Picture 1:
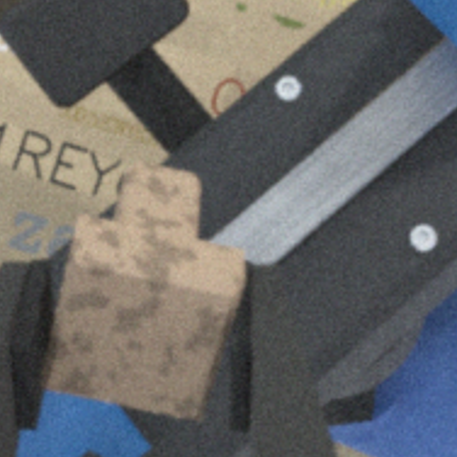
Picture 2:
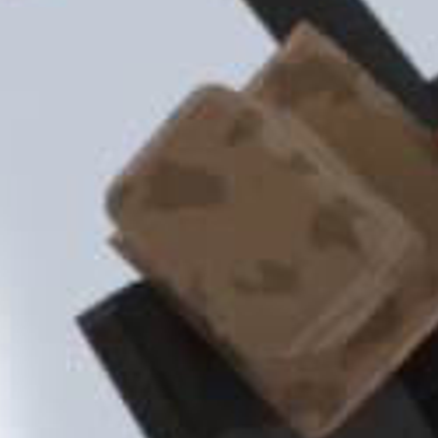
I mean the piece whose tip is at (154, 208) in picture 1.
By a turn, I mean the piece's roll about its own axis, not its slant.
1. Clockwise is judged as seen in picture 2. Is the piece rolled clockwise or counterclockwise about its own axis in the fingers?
counterclockwise
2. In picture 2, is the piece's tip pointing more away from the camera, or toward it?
toward
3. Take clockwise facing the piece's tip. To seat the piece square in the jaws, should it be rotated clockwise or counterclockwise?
clockwise
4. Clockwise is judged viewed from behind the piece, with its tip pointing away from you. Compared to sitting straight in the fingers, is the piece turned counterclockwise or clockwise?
clockwise
